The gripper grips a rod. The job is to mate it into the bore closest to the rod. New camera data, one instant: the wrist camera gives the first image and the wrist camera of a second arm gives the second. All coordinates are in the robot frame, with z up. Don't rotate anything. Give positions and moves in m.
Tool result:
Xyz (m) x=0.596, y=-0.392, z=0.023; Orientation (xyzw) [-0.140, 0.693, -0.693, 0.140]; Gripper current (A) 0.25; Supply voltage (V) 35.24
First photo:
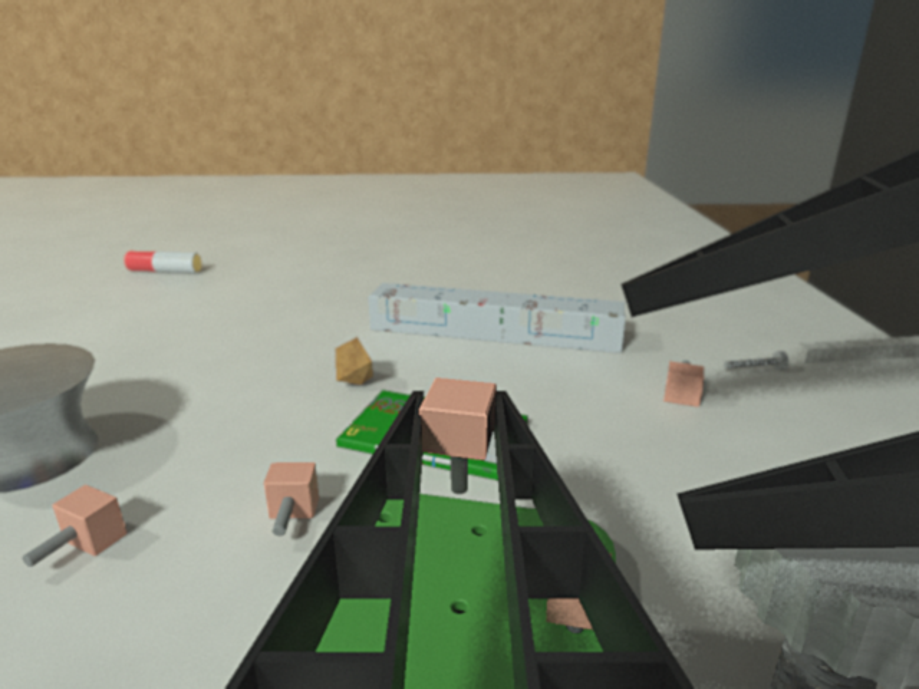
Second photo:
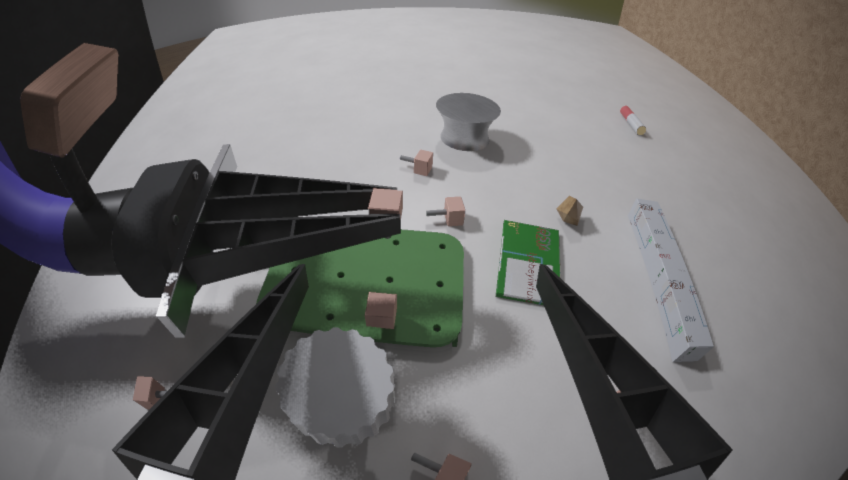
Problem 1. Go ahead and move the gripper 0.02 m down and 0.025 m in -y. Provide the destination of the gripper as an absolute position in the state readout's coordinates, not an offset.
x=0.596, y=-0.417, z=0.003
